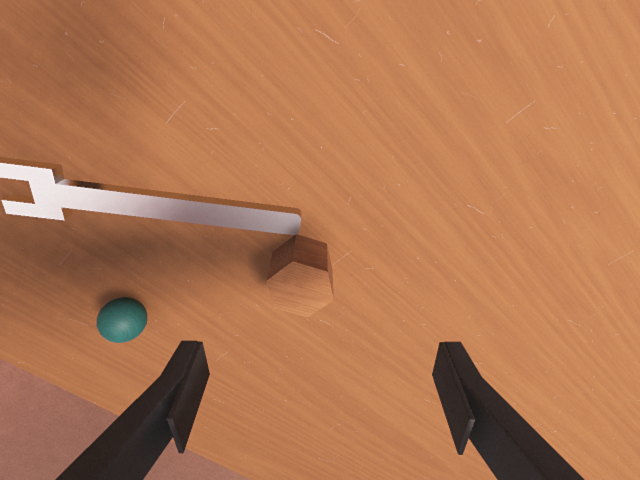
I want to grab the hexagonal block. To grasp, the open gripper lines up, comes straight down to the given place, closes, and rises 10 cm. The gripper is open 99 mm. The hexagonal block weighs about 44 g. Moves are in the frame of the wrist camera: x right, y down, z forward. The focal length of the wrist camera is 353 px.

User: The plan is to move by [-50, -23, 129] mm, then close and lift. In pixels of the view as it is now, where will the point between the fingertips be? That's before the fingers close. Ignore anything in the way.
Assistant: [258, 274]

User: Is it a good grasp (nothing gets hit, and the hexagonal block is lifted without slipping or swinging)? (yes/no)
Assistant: no

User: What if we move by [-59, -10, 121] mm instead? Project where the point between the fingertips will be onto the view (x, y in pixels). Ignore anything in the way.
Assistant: [244, 293]

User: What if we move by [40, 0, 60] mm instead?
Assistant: [386, 324]

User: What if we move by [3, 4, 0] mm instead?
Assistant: [326, 367]

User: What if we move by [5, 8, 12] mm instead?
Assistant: [332, 367]

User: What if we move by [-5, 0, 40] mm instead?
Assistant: [311, 333]

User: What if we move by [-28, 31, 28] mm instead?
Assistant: [266, 399]

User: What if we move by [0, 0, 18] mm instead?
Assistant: [320, 345]
